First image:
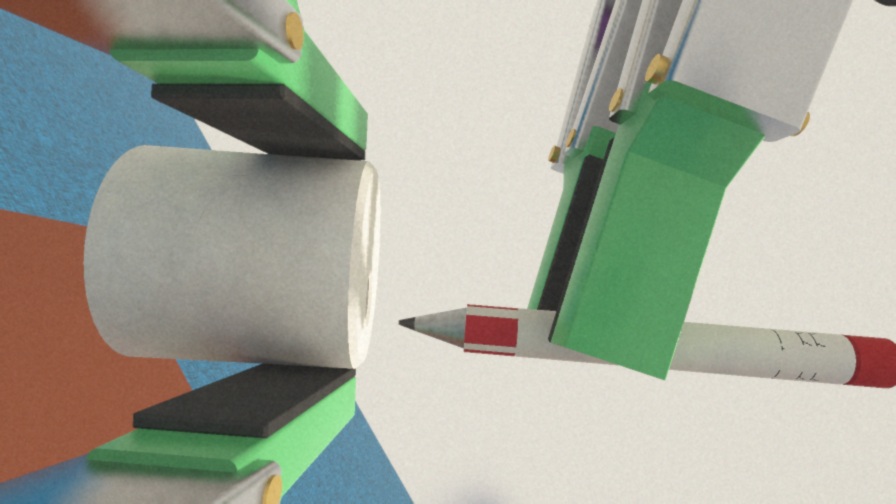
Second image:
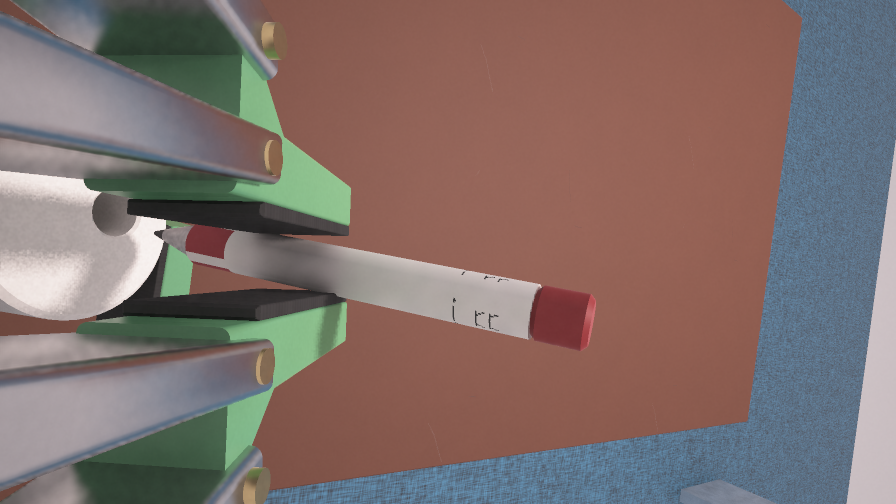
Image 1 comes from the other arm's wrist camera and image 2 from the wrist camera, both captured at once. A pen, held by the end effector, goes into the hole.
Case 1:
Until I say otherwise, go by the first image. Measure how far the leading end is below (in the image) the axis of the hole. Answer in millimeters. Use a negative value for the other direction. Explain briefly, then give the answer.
Leading end at (398, 322), hole at (369, 298)
Gap along the axis ≈ 7.0 mm
Pushed straight in, it lands at (365, 320)
Its miss has a component of 22.1 px toward the bottom of the picture
Scale that way ≈ 4.62 px/mm
Offset = 22.1 / 4.62 = 4.8 mm
Answer: +4.8

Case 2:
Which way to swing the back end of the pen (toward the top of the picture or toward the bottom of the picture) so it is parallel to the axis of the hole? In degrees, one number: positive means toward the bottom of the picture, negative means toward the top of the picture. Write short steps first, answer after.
Leading end at (398, 322)
50 mm back along its center line: (635, 342)
If it were straight, that would be at (627, 335)
The difference has a component of 5.4 px toward the bottom of the picture
At about 4.72 px/mm, that's 5.4 / 4.72 = 1.1 mm
Its back end leans asin(1.1 / 50) = 1° that way, so its leading end points toward the top of the picture
Answer: -1

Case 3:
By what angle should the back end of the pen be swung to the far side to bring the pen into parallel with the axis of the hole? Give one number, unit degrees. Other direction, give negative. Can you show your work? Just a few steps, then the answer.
If it were straight, the pen would be seen about 88° from end-on
It's seen about 82° from end-on
Its back end leans 88 - 82 = 6° to the near side, so its leading end points to the far side
Answer: +6

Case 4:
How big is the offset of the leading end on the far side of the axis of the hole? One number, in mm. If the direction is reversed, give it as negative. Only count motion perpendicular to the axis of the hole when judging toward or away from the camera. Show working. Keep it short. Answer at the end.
The first image: leading end at (398, 322), hole at (369, 298)
The second image: leading end at (155, 233), hole at (117, 212)
Let g be the gap along the axis, d the offset away from the first image's camera, and s the offset downward in the first image
s ≈ 4.8 mm
In the first image it looks 6.6 mm out along the axis: 1.0 g + 0.09 d = 6.6
In the second image it looks 4.3 mm across the axis (down is positive): -1.0 d + 0.09 s = 4.3
Solving: g = 6.9 mm, d = -3.9 mm
Answer: -3.9
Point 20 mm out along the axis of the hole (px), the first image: (458, 303)
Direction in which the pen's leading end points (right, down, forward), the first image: [-1.00, -0.08, 0.05]
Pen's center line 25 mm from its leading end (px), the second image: (240, 250)
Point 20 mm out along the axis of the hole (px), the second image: (183, 216)
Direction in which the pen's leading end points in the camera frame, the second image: [-0.93, -0.17, 0.33]
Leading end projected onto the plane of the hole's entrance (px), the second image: (133, 231)

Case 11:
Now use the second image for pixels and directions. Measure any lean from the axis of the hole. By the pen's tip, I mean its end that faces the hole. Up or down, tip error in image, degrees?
Up 6°

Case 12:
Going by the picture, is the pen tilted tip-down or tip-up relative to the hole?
tip-up
